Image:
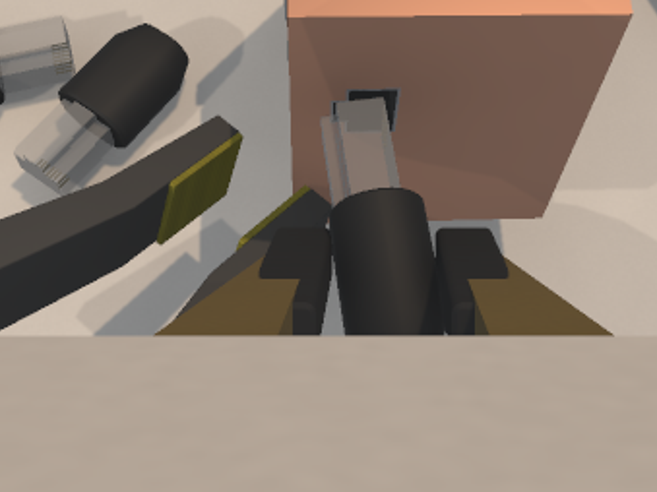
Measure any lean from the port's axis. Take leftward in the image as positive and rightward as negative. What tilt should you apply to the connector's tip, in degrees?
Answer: -6.1°
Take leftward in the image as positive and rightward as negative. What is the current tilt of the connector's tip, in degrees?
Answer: 6.1°
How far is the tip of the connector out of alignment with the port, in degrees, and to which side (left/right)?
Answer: 6.1 degrees, left
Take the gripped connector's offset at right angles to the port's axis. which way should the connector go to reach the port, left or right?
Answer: right
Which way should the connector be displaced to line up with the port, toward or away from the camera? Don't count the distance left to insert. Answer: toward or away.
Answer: away
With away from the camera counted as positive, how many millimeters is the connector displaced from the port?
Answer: -4.7 mm
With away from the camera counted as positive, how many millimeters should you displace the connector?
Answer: 4.7 mm
